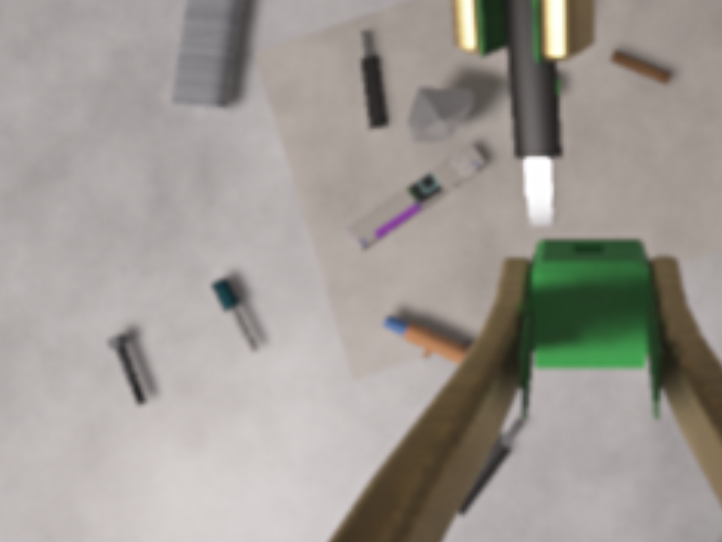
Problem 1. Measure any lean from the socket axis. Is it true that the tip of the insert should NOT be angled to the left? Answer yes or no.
no
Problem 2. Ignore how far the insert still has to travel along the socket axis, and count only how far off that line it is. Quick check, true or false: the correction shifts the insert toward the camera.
True
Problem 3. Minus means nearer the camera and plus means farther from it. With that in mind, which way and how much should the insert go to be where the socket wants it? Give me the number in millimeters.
-10.7 mm
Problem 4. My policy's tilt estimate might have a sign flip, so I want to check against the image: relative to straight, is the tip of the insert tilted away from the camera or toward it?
The tip is tilted toward the camera.
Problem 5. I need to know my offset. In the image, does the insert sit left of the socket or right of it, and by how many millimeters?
Left of it, 10.6 mm
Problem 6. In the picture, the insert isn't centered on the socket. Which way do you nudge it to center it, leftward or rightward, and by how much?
Rightward, 10.6 mm
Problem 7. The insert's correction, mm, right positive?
10.6 mm
